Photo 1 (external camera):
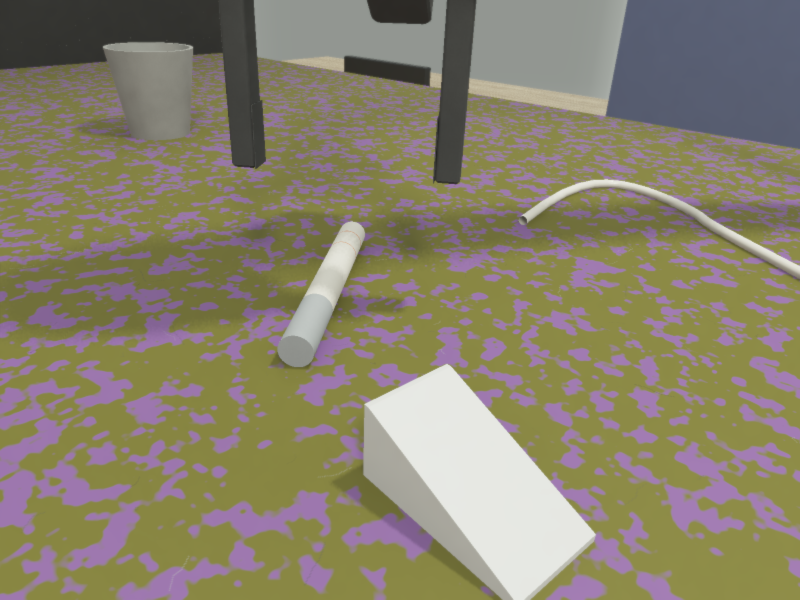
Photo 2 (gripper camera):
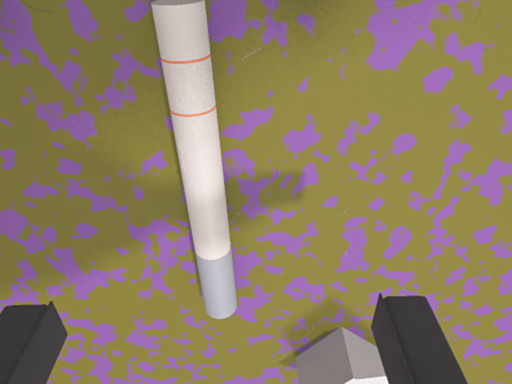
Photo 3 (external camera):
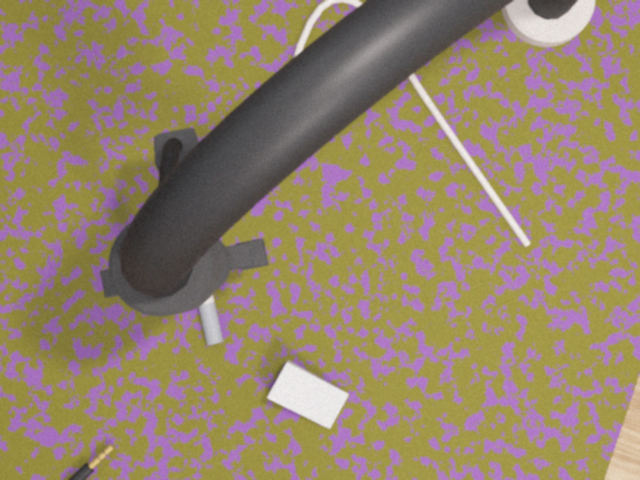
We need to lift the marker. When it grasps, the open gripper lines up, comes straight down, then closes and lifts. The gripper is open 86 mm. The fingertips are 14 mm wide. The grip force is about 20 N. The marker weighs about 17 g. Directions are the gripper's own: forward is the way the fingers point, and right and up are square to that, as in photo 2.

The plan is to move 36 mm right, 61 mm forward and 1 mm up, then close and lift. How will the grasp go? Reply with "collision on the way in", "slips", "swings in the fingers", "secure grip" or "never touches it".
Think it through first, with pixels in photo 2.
Open fingertips: (209, 188) and (421, 184)
Their height above the table: 8 mm
Way in: a finger hits the marker at (201, 188).
Answer: collision on the way in

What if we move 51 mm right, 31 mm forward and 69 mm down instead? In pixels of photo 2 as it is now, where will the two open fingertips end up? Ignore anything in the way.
(250, 356) and (444, 351)
